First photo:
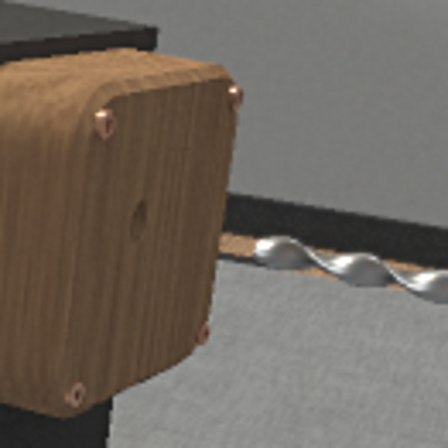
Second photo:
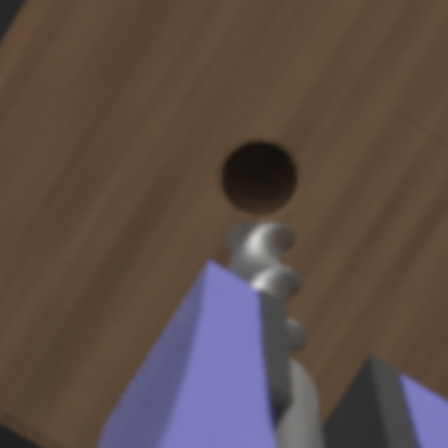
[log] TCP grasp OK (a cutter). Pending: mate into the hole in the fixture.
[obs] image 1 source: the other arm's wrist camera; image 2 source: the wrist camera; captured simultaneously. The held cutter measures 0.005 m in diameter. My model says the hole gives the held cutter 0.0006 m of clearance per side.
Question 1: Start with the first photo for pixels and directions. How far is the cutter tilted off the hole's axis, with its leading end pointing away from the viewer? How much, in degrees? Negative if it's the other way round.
0
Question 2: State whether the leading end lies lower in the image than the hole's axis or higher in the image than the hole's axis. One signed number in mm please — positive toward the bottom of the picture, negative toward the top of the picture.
0.0
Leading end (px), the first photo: x=259, y=248
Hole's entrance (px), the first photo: x=140, y=222
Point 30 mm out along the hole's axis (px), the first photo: x=316, y=260
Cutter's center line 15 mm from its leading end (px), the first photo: x=350, y=267
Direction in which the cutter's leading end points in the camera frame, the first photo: [-0.88, -0.28, 0.38]
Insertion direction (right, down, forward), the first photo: [-0.88, -0.28, 0.38]
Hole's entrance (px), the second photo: x=259, y=179
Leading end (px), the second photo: x=261, y=237
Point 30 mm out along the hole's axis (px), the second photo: x=263, y=270
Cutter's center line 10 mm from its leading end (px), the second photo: x=262, y=271
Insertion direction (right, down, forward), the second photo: [0.00, -0.19, 0.98]
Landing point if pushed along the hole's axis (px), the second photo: x=258, y=179
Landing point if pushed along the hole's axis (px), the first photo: x=140, y=222
